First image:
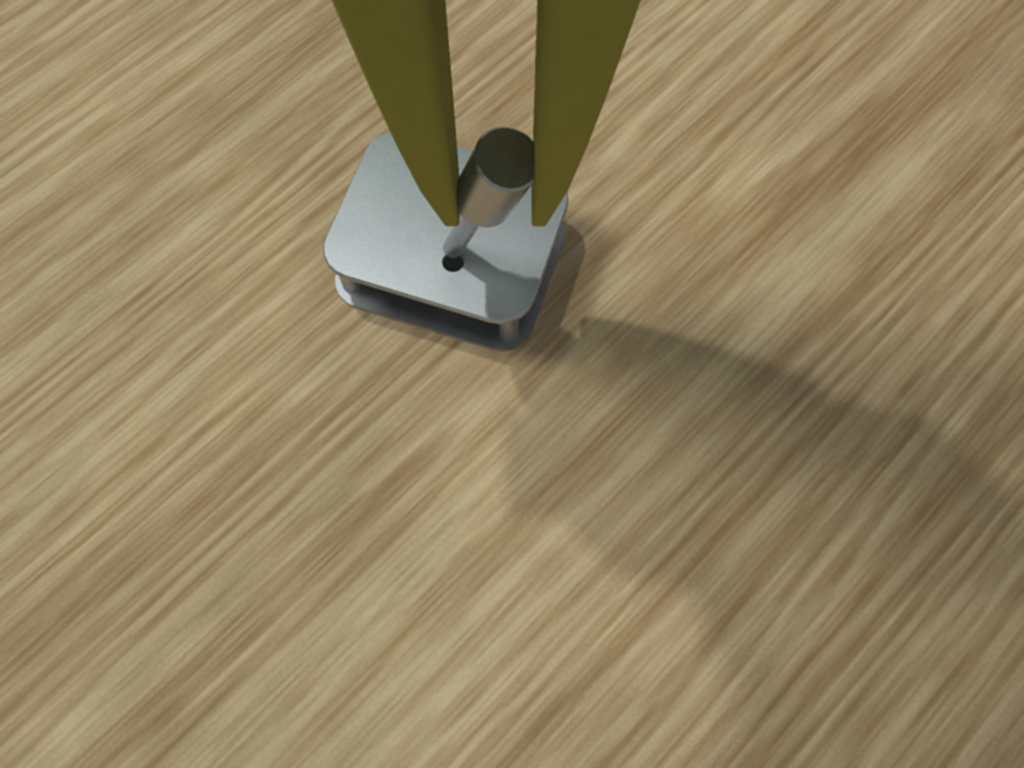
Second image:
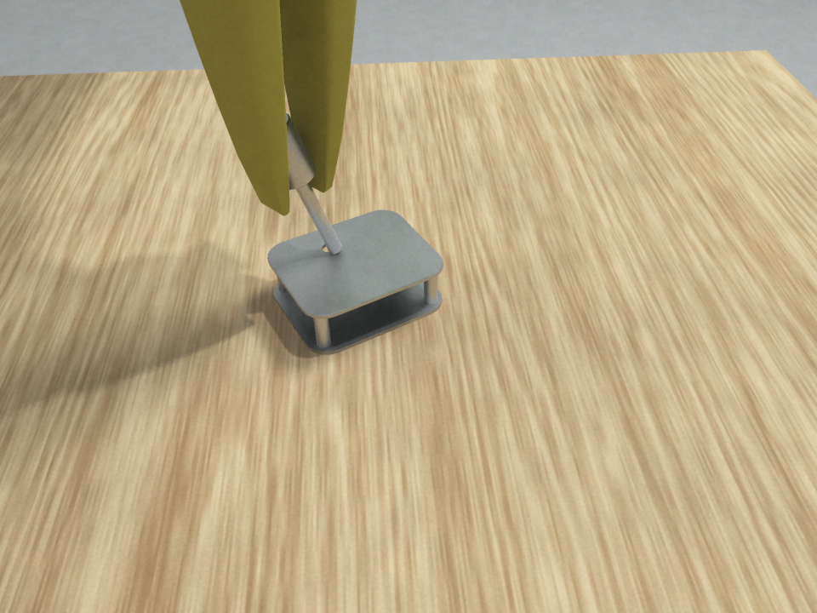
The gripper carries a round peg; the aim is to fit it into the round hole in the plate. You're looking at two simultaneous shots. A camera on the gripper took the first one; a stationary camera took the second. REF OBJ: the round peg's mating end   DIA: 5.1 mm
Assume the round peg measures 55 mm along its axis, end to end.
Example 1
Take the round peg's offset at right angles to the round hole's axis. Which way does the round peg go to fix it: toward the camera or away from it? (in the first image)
Toward the camera, 3.4 mm.

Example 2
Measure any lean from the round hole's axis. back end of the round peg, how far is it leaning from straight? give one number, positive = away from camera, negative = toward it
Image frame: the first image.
-12°

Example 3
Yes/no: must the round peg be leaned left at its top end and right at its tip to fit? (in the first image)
yes

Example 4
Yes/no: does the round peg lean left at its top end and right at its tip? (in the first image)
no
